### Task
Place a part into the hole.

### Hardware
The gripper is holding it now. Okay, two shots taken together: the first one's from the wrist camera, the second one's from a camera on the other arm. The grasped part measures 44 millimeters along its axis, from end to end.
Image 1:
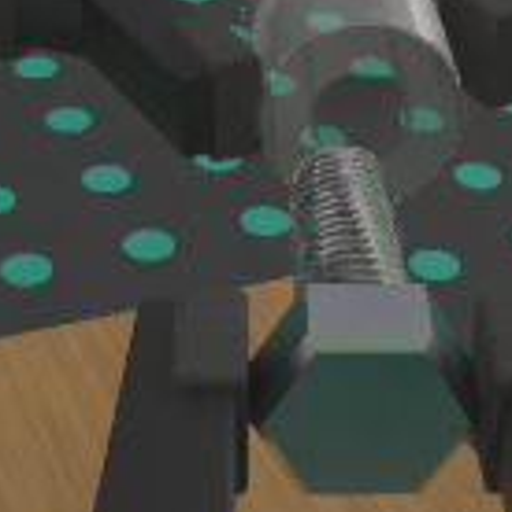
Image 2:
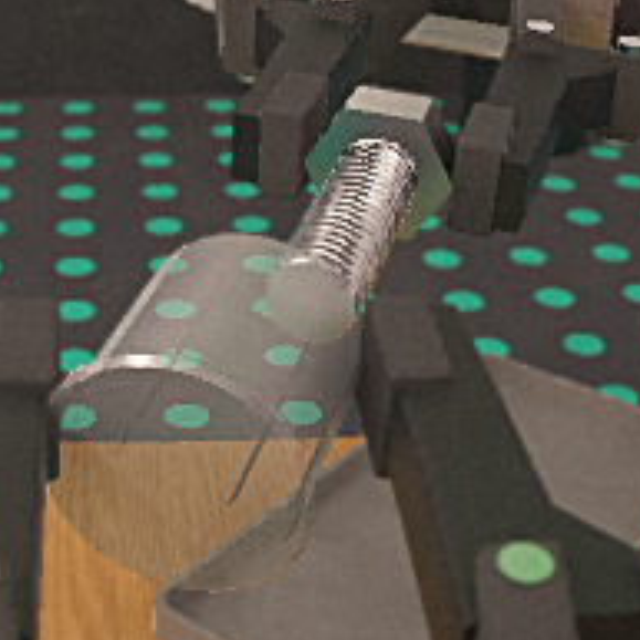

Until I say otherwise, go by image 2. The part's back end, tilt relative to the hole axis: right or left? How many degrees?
Right, 1°

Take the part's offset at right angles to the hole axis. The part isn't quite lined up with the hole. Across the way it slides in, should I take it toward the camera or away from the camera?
toward

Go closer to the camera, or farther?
Closer.
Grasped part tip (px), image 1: (341, 189)
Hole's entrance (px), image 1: (361, 118)
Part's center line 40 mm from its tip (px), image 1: (364, 400)
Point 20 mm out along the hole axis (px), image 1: (377, 200)
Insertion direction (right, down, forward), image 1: [-0.03, -0.43, 0.90]
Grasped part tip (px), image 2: (310, 302)
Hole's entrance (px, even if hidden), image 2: (254, 333)
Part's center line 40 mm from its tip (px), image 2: (386, 158)
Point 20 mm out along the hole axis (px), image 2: (301, 246)
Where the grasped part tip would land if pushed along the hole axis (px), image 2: (281, 359)
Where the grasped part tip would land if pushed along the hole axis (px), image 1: (333, 139)
